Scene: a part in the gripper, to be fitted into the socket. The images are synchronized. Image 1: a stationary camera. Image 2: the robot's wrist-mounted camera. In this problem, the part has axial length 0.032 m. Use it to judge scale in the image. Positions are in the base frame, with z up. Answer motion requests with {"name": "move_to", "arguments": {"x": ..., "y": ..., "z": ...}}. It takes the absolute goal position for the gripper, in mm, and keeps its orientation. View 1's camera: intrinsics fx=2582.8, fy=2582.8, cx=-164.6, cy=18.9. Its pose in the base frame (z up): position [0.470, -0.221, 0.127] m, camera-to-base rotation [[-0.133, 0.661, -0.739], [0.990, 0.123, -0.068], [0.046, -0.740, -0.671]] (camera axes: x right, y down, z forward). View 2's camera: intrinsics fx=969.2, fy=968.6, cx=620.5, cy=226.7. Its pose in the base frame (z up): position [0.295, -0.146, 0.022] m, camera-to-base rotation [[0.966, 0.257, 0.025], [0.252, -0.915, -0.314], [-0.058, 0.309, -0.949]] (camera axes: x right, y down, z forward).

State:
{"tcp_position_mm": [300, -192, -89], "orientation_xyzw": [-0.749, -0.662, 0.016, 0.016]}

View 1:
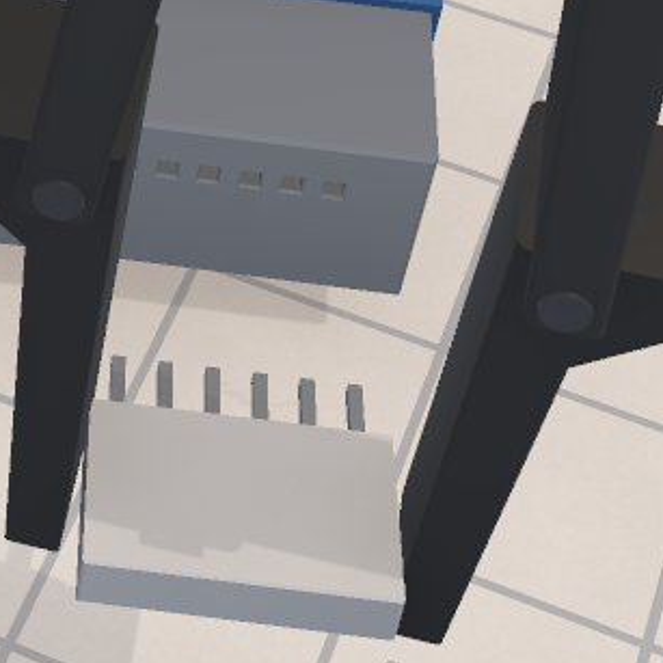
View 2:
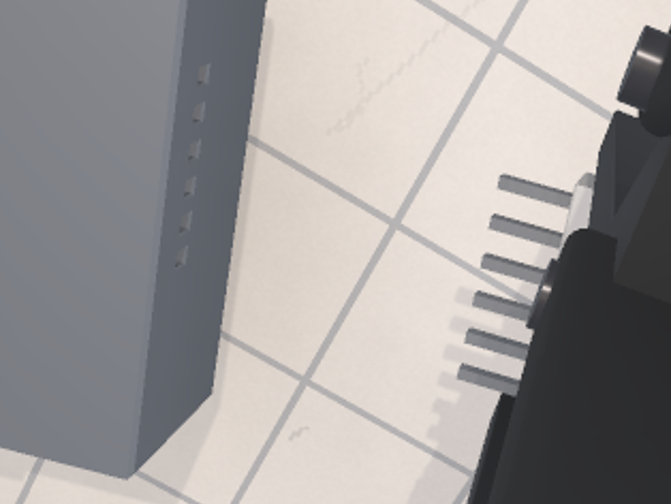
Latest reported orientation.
[-0.749, -0.662, 0.016, 0.016]
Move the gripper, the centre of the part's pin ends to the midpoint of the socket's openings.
{"name": "move_to", "arguments": {"x": 259, "y": -192, "z": -99}}
